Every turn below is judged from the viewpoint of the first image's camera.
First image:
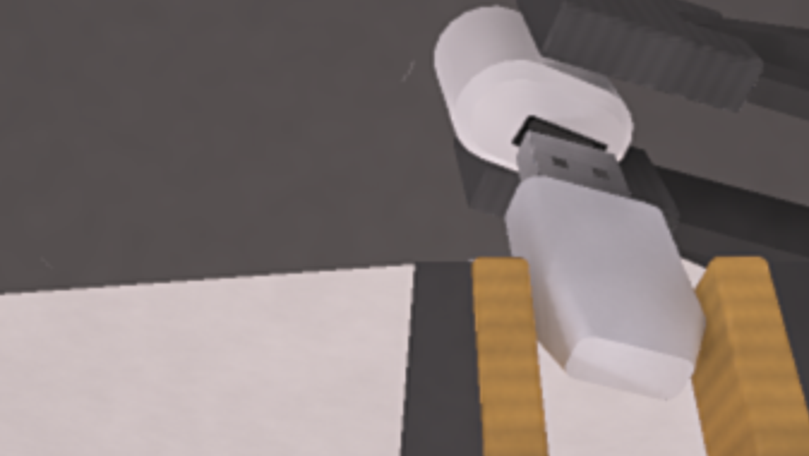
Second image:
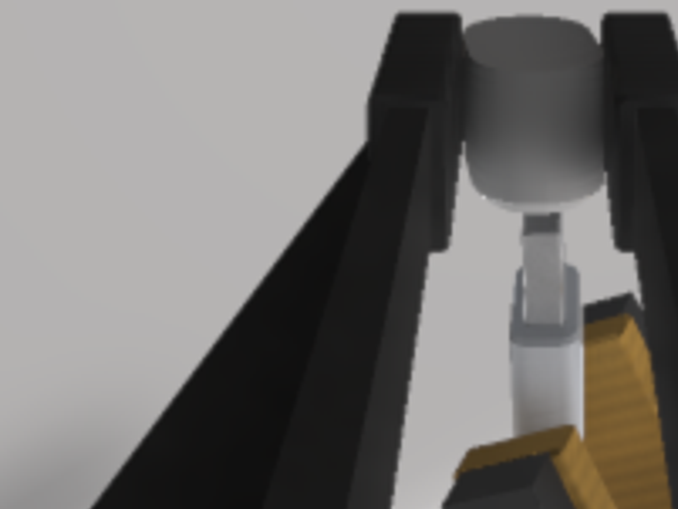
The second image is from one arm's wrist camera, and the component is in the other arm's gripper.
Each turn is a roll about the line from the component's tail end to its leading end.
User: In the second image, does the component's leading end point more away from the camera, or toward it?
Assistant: toward
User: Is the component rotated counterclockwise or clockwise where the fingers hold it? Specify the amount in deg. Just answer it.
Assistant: clockwise, 17°
